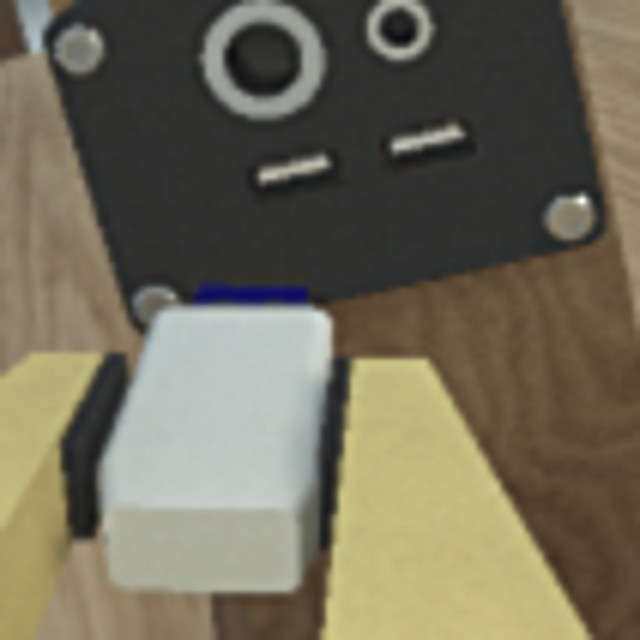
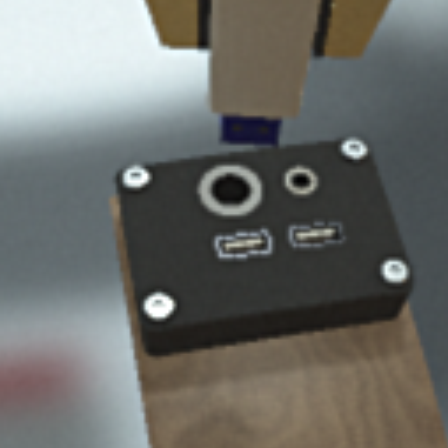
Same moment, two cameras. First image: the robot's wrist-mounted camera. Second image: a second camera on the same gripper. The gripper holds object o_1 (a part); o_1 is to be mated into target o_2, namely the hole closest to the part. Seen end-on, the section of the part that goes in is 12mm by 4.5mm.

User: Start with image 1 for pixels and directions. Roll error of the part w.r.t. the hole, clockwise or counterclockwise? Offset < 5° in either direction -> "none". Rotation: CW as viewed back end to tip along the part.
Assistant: clockwise
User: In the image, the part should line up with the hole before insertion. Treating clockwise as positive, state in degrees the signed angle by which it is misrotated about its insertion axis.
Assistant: +13°
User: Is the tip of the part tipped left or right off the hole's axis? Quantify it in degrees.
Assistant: 1° left
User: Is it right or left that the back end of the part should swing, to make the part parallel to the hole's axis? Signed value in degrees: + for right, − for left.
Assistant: -1
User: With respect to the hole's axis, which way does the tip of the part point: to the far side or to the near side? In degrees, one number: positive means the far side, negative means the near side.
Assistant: 1
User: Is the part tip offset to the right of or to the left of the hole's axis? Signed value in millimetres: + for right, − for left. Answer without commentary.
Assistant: -1.0
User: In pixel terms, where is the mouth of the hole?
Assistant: (294,177)
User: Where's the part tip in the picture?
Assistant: (253,303)
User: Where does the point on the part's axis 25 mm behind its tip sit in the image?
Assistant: (231,405)
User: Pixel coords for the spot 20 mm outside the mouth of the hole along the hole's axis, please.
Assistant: (282,224)
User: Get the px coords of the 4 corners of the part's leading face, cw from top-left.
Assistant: (197,284), (308,284), (309,322), (199,322)
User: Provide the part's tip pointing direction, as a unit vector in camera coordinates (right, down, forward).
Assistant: [-0.03, -0.20, 0.98]
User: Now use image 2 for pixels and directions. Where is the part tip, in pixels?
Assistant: (248,137)
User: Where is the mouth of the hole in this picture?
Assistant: (244,244)
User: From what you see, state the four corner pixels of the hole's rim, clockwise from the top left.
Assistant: (217,239), (266,232), (270,250), (221,257)
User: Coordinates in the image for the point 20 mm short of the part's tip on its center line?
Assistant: (256,72)
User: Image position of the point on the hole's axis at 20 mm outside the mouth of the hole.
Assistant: (248,201)
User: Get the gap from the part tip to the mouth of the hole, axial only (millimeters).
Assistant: 44.7
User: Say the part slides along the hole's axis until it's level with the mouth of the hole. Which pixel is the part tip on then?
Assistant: (239,246)
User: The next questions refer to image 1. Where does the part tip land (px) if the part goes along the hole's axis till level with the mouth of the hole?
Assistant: (286,181)
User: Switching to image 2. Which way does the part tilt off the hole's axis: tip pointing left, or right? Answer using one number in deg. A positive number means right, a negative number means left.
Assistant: -1
